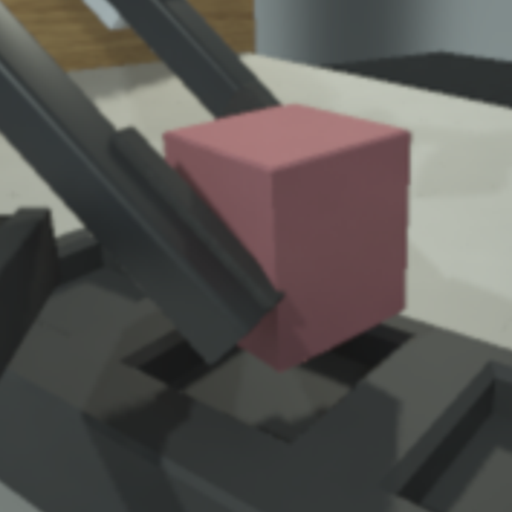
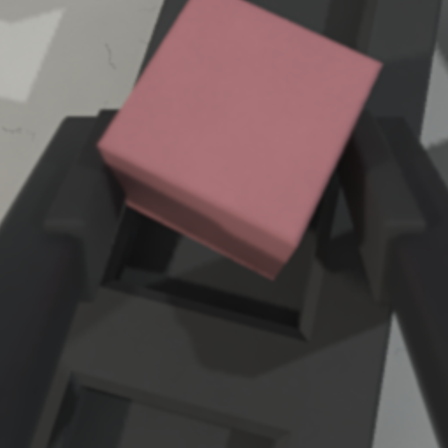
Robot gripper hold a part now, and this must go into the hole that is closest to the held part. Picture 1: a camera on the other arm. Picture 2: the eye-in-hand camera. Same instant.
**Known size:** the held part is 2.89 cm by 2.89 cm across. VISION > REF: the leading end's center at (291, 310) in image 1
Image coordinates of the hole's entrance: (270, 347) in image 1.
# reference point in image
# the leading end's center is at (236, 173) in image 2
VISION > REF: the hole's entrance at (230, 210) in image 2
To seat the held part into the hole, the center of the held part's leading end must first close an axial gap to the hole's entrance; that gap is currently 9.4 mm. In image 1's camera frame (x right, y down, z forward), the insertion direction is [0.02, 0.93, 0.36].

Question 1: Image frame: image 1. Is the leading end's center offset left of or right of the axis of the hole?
Right
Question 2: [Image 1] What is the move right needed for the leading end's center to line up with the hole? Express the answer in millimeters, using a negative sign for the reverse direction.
-4.0
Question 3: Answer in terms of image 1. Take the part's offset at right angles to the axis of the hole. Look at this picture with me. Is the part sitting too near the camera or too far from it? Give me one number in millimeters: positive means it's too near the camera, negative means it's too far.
+3.0 mm
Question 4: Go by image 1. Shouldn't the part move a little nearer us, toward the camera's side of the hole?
No
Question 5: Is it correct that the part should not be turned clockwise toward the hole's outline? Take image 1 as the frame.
Yes
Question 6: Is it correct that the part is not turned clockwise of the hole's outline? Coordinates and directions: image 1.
No
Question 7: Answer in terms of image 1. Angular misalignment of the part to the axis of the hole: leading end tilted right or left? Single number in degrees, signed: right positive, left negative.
1
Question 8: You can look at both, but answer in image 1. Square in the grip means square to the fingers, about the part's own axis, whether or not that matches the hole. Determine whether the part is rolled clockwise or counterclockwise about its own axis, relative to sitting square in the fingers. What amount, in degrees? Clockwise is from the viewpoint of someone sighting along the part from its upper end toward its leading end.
Clockwise, 27°
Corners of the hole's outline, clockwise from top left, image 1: (133, 359), (258, 287), (402, 336), (288, 433)
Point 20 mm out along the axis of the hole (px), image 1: (267, 250)
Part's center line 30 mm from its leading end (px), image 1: (285, 150)
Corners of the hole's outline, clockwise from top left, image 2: (168, 106), (338, 148), (300, 328), (112, 278)
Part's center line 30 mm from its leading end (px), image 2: (244, 111)
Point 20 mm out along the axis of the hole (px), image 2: (231, 182)
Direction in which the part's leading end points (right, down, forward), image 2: [-0.04, 0.36, 0.93]
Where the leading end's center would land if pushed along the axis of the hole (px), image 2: (235, 186)
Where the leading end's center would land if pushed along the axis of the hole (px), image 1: (292, 355)
